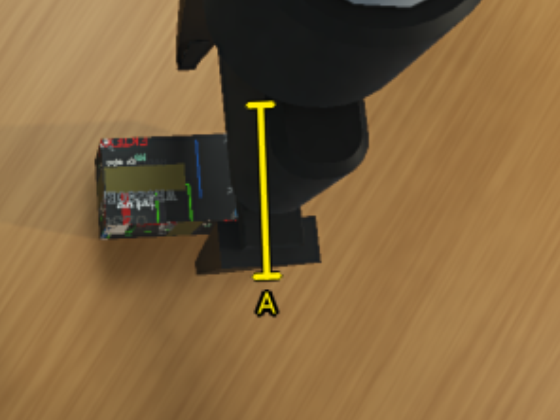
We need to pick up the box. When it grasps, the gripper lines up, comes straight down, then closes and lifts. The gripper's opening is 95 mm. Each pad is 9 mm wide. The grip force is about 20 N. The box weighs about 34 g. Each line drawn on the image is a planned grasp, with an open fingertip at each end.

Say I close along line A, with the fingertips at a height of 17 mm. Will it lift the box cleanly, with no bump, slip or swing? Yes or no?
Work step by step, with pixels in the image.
Open fingertips: [267, 276] and [260, 104]
Way in: clear.
The fingers overlap it by 18 mm from their tips.
Width at the pads: 45 mm
Once gripped, the pads press on it head-on.
Weight: about 34 g
Center of mass: [179, 187], 43 mm horizontally from the middle of where it's gripped
The pads can hold that.
Answer: Yes
